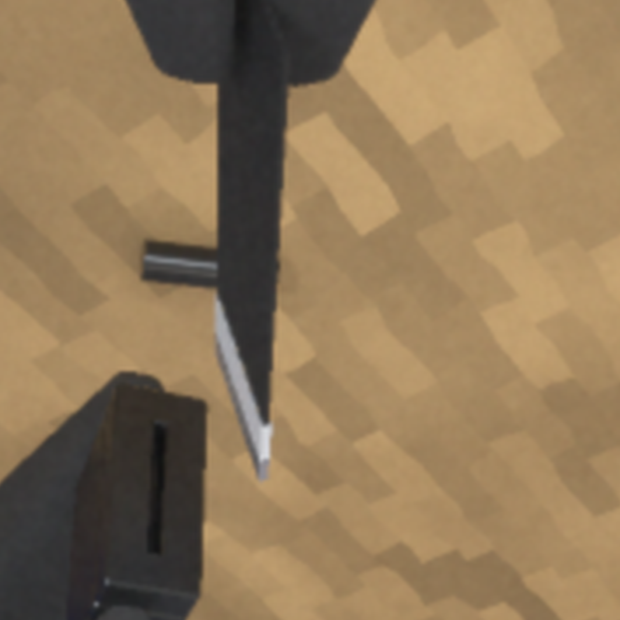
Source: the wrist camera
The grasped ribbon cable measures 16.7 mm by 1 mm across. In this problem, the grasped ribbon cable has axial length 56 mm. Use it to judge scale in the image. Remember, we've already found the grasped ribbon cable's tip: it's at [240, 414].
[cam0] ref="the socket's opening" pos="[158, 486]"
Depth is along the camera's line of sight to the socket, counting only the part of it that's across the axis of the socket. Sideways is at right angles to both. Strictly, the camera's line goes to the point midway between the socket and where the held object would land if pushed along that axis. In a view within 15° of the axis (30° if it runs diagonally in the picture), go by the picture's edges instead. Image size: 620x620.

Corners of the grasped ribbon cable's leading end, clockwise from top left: [214, 352], [223, 350], [267, 479], [258, 481]
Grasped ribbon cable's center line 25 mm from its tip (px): [245, 257]
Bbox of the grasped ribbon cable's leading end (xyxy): [214, 350, 267, 481]
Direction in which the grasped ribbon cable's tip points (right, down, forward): [-0.02, 0.42, 0.91]
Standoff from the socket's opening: 16.2 mm
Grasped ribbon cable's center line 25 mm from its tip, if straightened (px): [321, 262]
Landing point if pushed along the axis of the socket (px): [198, 493]
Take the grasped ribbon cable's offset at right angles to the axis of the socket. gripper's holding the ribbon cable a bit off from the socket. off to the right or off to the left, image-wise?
to the right
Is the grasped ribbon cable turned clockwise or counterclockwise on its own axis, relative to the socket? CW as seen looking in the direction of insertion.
Counterclockwise
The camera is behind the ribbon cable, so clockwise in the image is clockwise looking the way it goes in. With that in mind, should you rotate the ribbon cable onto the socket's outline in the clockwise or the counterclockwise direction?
Rotate it in the clockwise direction.
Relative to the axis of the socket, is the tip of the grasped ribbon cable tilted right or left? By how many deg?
Right, 15 degrees
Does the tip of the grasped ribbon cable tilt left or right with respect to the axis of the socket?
Right
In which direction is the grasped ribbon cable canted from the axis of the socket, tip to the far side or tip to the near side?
Far side
